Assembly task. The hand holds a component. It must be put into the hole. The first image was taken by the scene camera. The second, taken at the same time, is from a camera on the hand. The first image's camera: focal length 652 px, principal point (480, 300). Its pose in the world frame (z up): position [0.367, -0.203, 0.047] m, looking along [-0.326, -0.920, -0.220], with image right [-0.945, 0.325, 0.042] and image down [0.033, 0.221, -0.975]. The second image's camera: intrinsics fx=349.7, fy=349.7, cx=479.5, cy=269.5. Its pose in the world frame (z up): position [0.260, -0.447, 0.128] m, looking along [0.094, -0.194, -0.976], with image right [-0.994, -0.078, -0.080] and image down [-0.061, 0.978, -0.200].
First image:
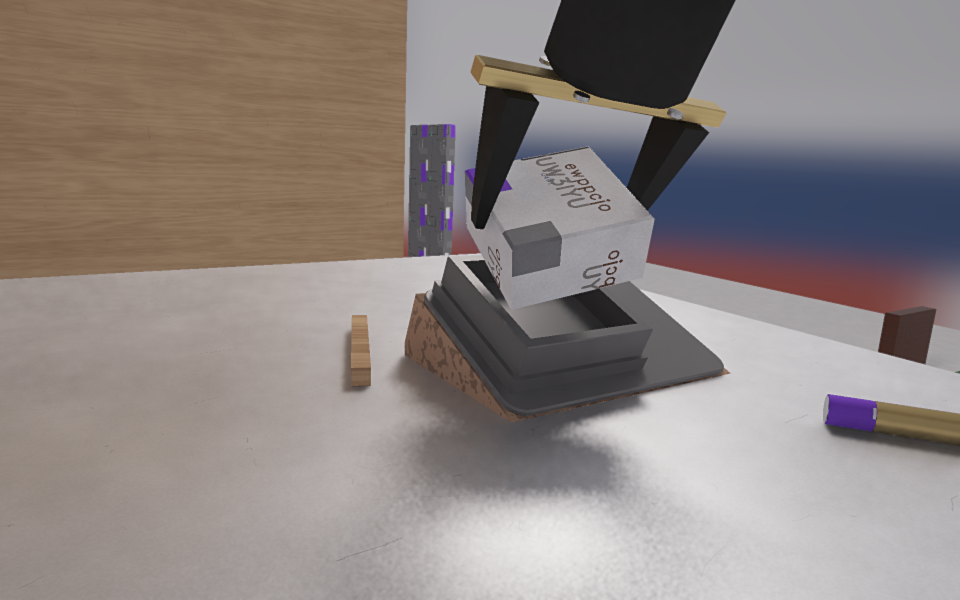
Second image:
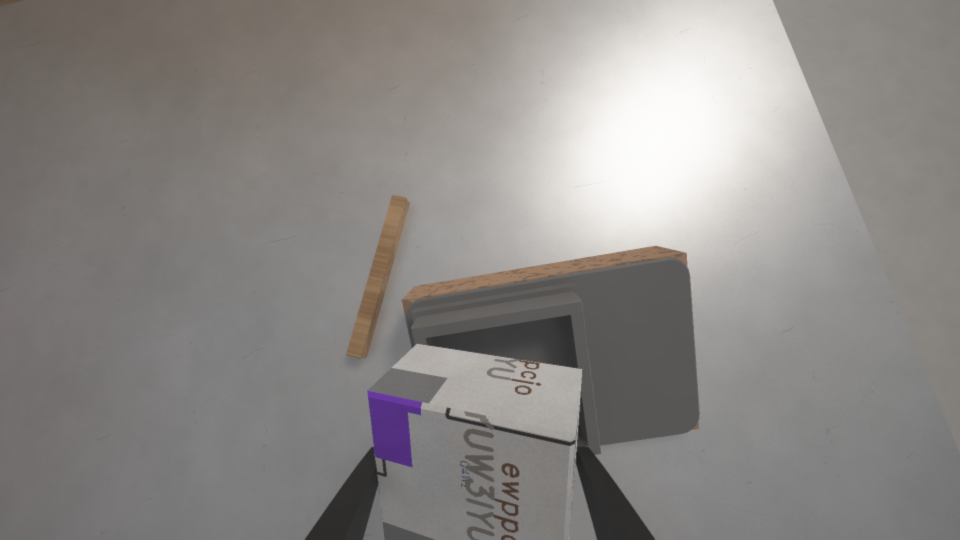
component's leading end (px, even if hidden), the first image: (550, 253)
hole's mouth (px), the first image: (548, 291)
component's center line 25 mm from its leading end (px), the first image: (554, 196)
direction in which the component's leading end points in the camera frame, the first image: [0.02, 0.73, 0.68]
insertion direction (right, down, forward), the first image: [-0.24, 0.82, 0.51]
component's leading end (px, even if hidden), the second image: (494, 425)
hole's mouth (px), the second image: (509, 393)
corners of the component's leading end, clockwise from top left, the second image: (421, 345), (578, 370), (569, 506), (429, 468)
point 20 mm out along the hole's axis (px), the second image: (513, 428)
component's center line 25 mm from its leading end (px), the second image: (466, 493)
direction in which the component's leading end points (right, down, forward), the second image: [0.32, -0.26, 0.91]
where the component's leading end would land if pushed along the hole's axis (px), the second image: (493, 395)
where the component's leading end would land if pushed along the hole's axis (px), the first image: (536, 292)
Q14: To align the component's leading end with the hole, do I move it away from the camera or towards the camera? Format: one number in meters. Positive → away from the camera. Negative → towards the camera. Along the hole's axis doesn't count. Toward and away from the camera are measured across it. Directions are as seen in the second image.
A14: -0.0003
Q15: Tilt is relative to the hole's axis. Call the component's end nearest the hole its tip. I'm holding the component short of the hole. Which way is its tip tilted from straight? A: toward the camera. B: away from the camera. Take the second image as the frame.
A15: A
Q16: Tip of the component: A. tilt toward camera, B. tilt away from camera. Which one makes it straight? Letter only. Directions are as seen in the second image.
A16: B
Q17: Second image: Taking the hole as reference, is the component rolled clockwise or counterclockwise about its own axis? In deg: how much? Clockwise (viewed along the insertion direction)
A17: clockwise, 10°
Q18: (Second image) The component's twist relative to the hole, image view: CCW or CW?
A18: CW
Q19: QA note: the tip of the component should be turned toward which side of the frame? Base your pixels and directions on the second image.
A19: Left
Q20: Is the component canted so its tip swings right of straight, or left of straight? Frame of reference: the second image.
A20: Right
